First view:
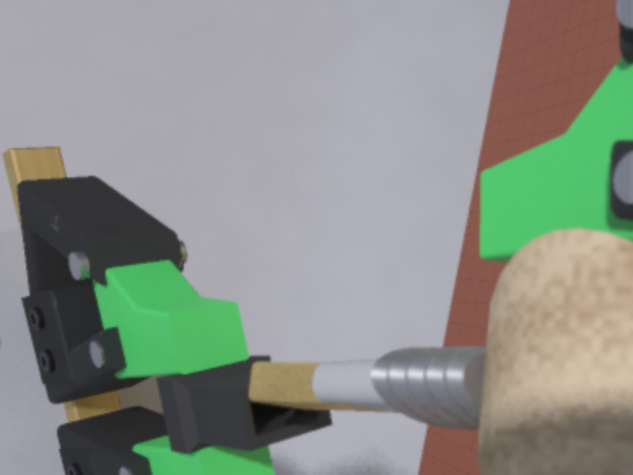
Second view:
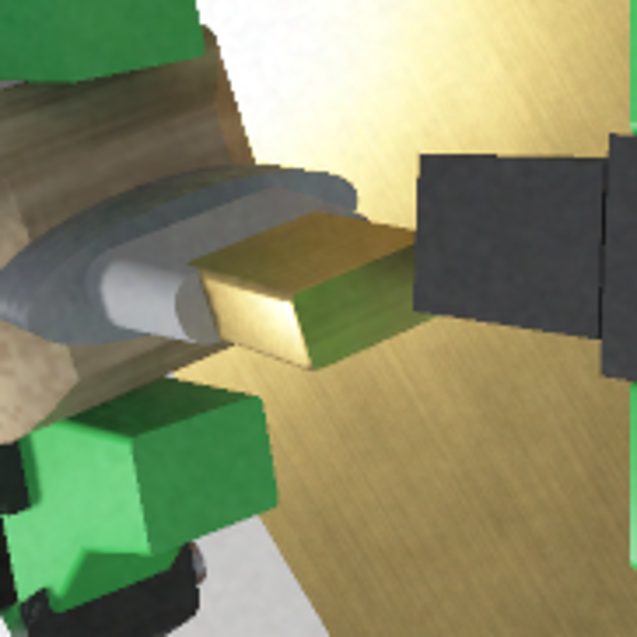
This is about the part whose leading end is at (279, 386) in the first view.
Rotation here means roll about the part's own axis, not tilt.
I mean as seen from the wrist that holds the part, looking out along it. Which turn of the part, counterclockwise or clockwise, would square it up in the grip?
counterclockwise

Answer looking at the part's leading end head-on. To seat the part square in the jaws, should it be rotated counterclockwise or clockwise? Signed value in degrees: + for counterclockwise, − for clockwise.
-9
